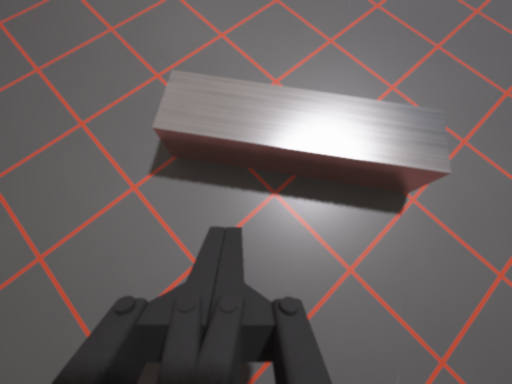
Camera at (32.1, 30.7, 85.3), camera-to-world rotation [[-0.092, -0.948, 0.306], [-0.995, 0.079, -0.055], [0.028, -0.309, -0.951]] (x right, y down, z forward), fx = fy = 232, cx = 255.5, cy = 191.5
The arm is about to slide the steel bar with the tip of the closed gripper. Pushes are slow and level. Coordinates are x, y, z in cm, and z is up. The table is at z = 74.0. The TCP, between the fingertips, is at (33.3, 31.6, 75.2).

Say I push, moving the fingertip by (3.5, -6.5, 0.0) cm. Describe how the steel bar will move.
It slides, and turns counterclockwise by about 15° (seen from above).
